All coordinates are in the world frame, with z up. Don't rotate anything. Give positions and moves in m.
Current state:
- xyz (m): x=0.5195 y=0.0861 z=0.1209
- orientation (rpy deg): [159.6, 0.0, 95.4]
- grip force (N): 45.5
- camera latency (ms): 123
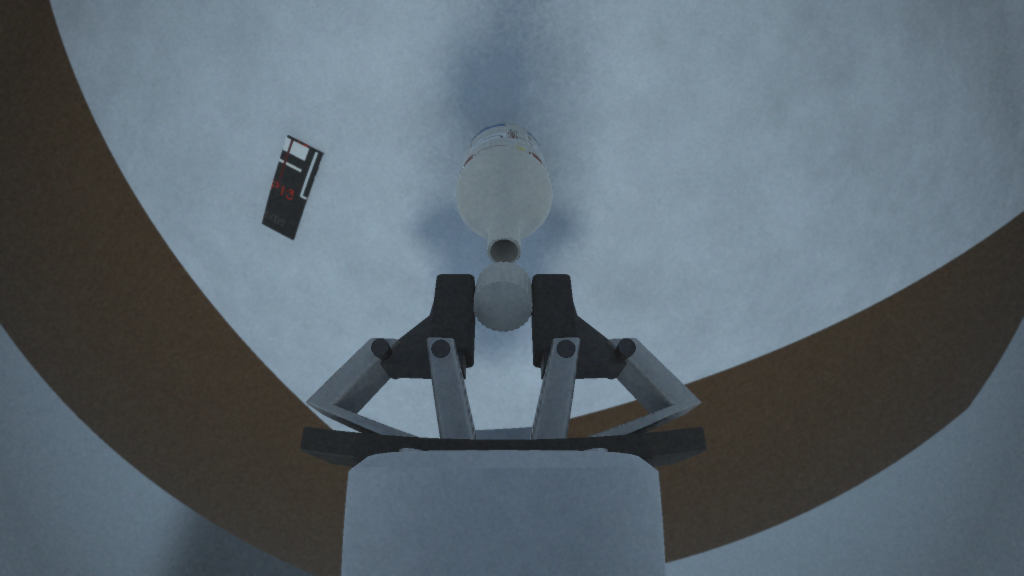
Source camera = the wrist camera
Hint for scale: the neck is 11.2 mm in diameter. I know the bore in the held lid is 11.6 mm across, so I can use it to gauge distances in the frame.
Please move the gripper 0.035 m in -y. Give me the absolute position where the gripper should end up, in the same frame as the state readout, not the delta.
x=0.5195 y=0.0511 z=0.1209
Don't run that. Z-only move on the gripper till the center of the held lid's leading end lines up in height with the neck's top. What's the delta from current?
x=0.0000 y=0.0000 z=-0.0193
